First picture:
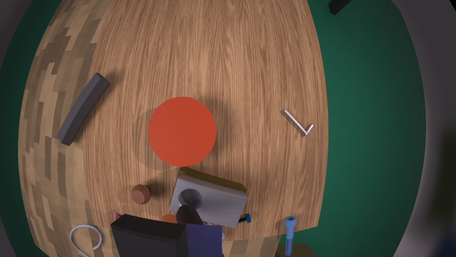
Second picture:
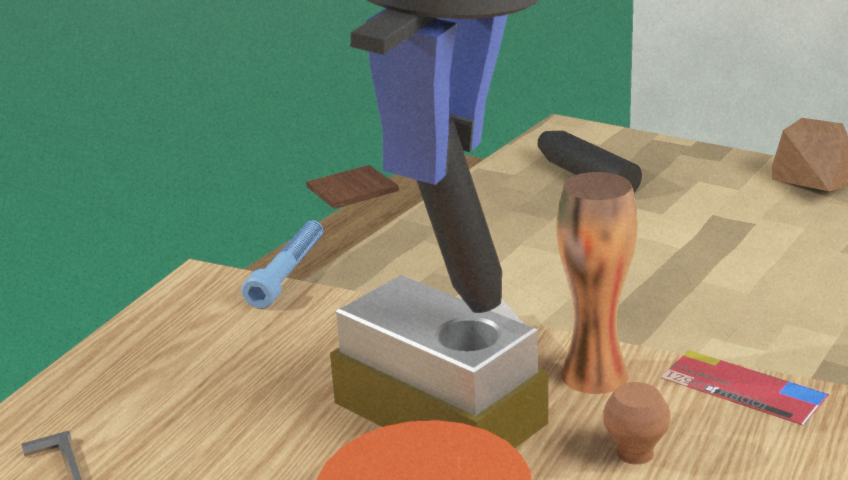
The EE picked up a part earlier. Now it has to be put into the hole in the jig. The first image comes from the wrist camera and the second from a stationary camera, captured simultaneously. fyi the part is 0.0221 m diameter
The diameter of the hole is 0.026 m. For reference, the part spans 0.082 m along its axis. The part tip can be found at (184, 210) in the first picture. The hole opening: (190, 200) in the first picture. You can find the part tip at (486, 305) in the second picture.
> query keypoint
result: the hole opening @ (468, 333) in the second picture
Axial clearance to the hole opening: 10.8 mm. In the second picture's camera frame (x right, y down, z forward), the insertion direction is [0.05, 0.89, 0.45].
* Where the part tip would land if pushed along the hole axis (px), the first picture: (185, 206)

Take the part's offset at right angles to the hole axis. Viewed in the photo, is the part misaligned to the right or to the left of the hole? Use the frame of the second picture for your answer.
Right
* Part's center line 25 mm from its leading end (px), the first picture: (189, 221)

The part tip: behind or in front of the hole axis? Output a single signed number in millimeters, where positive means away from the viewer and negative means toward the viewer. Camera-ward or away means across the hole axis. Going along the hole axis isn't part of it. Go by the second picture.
4.8

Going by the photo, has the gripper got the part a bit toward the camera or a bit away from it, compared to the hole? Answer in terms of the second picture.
A bit away from the camera, 4.8 mm.
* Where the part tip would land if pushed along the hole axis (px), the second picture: (487, 327)
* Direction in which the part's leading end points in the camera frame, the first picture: [-0.38, -0.01, 0.92]

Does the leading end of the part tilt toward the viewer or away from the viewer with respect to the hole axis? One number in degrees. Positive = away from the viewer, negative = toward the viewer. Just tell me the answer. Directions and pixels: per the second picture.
-7

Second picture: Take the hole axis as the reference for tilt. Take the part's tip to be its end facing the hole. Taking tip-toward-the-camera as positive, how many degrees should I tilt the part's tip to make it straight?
-7 degrees

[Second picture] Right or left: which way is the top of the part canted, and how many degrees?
Left, 15 degrees
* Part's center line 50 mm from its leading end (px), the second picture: (450, 198)
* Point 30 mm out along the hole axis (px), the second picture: (465, 271)

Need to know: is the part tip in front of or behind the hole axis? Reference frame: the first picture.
Behind

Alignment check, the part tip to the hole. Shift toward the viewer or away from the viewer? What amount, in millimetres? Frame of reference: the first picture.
Toward, 9.0 mm
